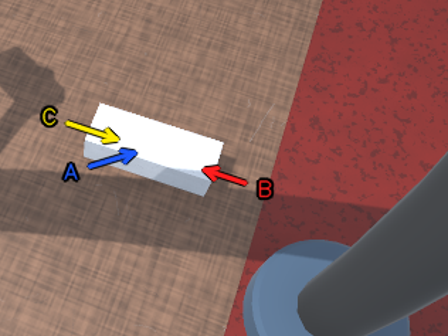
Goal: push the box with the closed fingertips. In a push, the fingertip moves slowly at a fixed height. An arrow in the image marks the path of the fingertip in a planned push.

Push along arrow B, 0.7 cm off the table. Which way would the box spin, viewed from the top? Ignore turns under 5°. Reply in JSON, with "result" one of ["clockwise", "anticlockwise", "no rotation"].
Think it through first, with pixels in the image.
The push goes from [244, 183] to [205, 170].
In the image, it goes mostly left.
The center of mass is at [151, 149].
The push's line passes through the center of mass.
Pushing left, through the center of mass, slides it with almost no turn.
Answer: {"result": "no rotation"}
